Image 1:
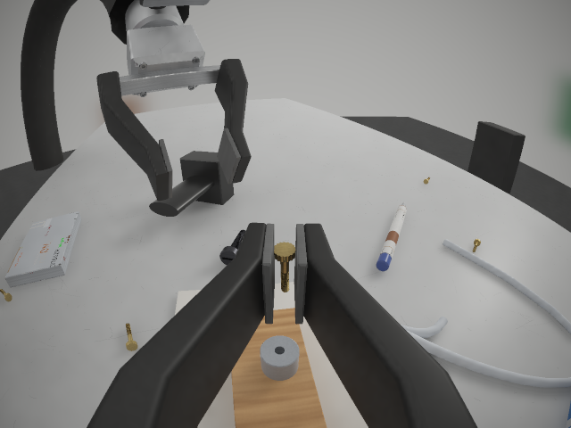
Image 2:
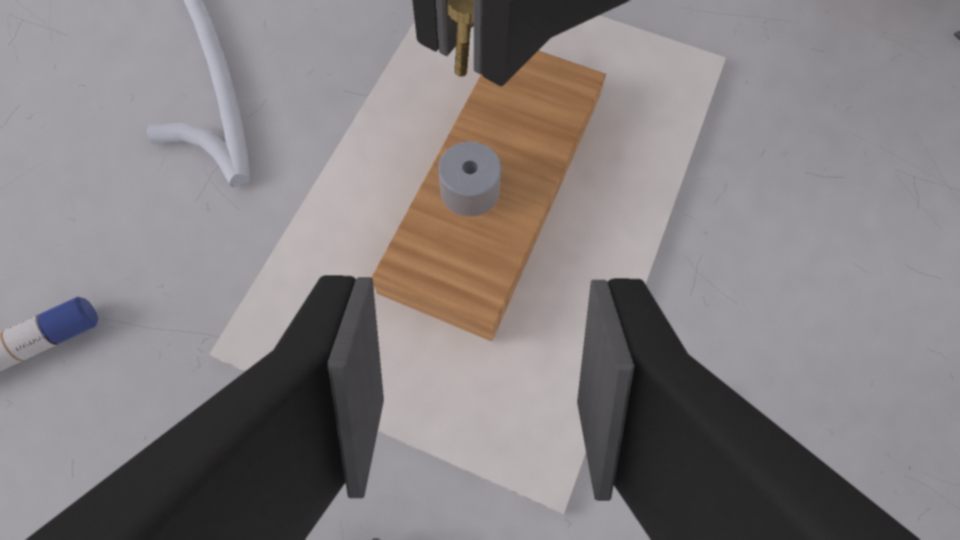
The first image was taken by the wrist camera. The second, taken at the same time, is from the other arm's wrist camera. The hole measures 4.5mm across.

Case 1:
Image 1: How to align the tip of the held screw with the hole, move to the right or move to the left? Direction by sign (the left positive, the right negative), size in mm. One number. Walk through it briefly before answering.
Leading end at [285, 289], hole at [279, 350]
Gap along the axis ≈ 38.1 mm
Pushed straight in, it lands at [284, 349]
Its miss has a component of 4.9 px to the right
Scale that way ≈ 2.24 px/mm
Offset = 4.9 / 2.24 = 2.2 mm
Answer: +2.2

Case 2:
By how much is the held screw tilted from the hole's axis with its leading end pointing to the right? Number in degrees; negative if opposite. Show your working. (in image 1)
Leading end at [285, 289]
10 mm back along its center line: [284, 270]
If it were straight, that would be at [285, 268]
The difference has a component of 0.7 px to the left
At about 2.97 px/mm, that's 0.7 / 2.97 = 0.2 mm
Its top leans asin(0.2 / 10) = 1° that way, so its leading end points to the right
Answer: +1

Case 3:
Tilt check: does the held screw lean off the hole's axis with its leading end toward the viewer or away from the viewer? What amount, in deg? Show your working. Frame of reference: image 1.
If it were straight, the held screw would be seen about 46° from end-on
It's seen about 41° from end-on
Its top leans 46 - 41 = 5° toward the viewer, so its leading end points away from the viewer
Answer: 5° away
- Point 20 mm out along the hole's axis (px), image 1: [279, 322]
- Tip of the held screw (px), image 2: [460, 72]
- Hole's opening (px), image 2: [470, 167]
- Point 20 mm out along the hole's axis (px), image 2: [469, 124]
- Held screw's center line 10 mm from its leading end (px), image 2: [463, 38]
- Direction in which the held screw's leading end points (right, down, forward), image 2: [-0.09, 0.44, 0.89]
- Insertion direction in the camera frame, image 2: [-0.02, 0.38, 0.92]
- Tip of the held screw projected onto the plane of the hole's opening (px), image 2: [462, 164]

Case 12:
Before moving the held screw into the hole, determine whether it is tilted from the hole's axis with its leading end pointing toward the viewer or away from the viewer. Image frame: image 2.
Toward

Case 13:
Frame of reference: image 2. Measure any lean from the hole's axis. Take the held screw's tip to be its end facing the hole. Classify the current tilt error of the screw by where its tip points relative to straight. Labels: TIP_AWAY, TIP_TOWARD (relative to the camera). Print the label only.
TIP_TOWARD
